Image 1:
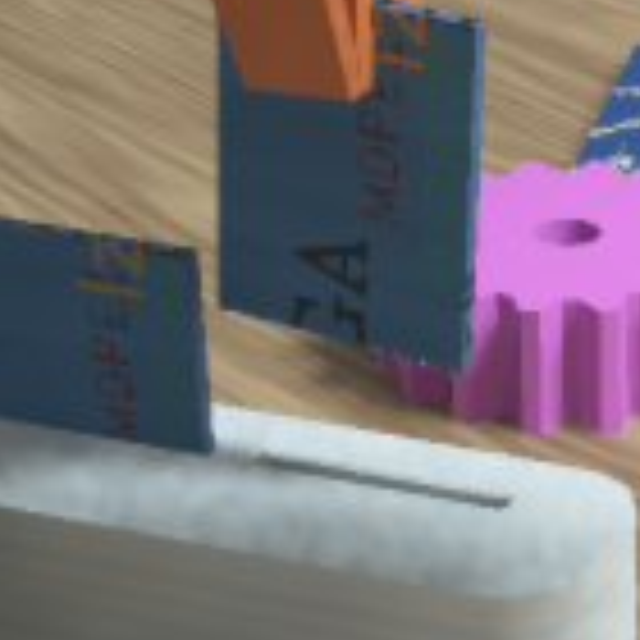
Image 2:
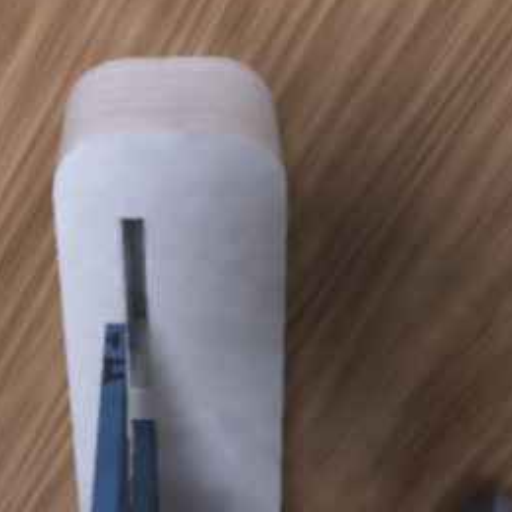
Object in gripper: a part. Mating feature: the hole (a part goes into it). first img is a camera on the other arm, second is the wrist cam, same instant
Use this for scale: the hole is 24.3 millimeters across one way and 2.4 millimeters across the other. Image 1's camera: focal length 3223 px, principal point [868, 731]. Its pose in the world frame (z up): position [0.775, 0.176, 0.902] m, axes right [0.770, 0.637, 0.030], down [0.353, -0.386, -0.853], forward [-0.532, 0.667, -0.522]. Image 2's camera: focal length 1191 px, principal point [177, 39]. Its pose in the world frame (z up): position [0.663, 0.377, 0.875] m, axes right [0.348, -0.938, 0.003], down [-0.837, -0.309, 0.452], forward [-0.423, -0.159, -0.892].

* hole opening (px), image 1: [382, 479]
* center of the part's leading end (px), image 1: [343, 337]
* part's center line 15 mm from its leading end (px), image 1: [346, 181]
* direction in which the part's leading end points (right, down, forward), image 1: [-0.11, 0.83, 0.55]
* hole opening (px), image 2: [136, 308]
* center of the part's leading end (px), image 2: [118, 417]
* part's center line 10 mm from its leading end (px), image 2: [114, 485]
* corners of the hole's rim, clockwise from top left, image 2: [121, 220], [143, 220], [151, 390], [130, 390]
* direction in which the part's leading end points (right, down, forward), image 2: [-0.01, -0.38, 0.93]
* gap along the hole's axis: 13 mm
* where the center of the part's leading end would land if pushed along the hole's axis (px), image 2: [122, 336]
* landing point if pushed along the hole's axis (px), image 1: [351, 463]
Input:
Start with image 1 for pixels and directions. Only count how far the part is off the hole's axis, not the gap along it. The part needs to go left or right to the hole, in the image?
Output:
Right
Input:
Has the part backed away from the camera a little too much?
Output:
Yes
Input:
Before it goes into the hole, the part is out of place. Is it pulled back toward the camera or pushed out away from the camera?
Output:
Pushed out
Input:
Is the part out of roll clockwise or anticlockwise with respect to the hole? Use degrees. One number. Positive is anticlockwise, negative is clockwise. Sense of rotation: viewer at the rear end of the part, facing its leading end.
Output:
-1.3
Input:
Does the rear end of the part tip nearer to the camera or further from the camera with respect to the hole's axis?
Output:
nearer
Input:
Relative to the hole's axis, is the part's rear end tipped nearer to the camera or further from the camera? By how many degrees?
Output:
2.6° nearer
